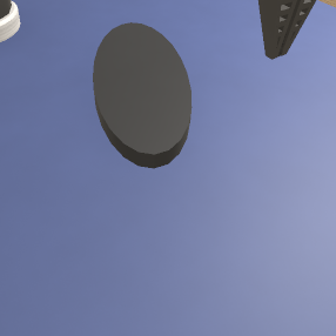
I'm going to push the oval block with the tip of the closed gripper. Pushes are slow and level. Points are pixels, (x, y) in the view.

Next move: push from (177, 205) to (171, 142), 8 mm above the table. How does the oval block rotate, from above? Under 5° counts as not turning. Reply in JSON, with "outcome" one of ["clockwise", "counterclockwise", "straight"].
{"outcome": "straight"}
